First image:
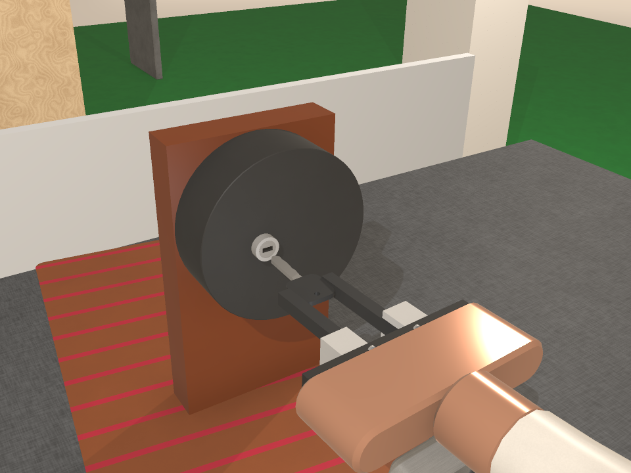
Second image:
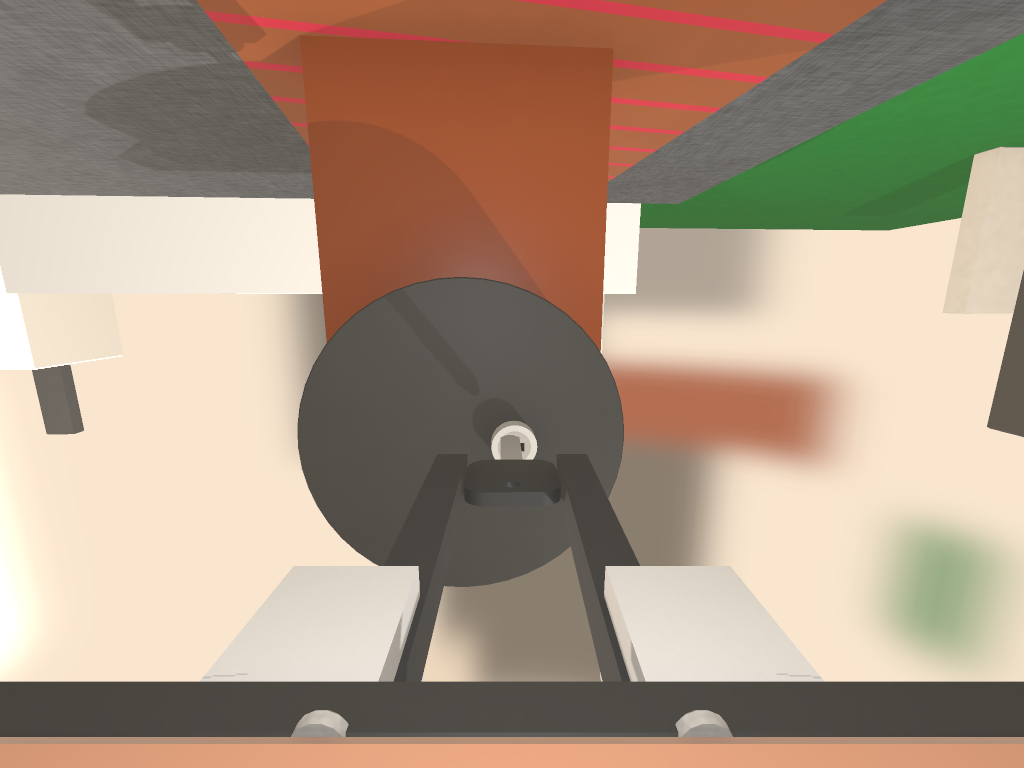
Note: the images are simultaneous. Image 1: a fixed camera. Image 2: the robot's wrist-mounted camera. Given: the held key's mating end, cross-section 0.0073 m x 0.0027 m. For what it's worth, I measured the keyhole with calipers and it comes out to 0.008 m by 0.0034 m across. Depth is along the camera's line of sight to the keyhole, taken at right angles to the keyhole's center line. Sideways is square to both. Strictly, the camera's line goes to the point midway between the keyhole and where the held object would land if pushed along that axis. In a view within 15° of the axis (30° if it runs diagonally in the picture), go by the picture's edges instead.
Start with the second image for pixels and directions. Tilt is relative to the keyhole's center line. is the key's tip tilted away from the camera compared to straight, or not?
yes
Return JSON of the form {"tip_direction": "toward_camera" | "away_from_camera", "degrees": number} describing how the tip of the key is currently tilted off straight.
{"tip_direction": "away_from_camera", "degrees": 4}
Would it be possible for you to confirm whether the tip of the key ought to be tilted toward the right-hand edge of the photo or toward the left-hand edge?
It ought to be tilted toward the left-hand edge.
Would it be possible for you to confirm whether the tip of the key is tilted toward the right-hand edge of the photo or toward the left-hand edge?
It is tilted toward the right-hand edge.
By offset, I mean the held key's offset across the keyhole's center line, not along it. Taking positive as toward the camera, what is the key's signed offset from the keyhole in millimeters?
+5.5 mm
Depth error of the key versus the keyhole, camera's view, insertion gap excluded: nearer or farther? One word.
nearer
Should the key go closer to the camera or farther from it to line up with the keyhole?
Farther
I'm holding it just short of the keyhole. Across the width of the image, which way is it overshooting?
To the left.
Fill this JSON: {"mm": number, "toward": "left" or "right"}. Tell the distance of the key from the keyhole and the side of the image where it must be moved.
{"mm": 1.1, "toward": "right"}
